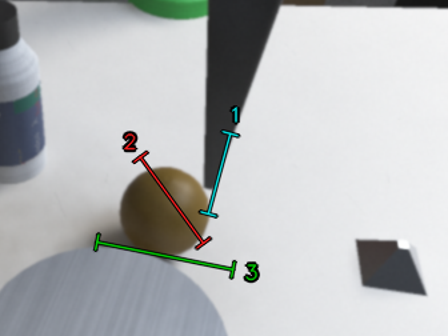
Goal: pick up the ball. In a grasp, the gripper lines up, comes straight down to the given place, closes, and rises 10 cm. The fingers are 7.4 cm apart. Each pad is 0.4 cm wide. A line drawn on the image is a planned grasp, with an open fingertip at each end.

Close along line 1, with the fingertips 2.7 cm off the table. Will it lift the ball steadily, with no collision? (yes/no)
no
